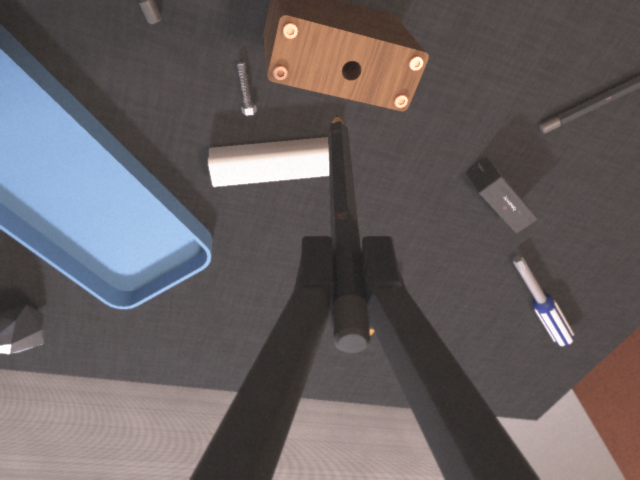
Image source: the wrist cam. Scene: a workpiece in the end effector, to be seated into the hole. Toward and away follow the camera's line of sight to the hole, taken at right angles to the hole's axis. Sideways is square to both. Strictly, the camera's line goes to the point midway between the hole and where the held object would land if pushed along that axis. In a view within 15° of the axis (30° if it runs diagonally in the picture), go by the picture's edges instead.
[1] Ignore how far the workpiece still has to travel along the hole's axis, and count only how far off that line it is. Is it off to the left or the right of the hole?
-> left
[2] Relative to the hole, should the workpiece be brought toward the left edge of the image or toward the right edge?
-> It should be brought toward the right edge.
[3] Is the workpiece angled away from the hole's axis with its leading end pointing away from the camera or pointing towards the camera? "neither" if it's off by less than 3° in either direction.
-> away
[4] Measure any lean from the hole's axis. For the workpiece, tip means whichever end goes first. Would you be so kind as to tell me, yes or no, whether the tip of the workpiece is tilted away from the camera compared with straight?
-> Yes
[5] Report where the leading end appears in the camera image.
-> [336, 116]
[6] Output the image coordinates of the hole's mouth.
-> [351, 70]
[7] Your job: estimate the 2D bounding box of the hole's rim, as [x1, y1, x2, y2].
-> [341, 60, 361, 80]
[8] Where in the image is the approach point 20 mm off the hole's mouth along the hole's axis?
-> [359, 87]
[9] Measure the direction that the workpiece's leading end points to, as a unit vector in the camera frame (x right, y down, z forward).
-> [0.00, -0.60, 0.80]
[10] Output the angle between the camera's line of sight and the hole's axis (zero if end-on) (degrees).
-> 23
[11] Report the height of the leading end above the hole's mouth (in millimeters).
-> 41.4
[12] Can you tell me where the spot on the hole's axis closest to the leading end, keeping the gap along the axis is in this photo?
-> [368, 108]
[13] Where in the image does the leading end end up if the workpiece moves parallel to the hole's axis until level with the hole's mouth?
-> [324, 77]
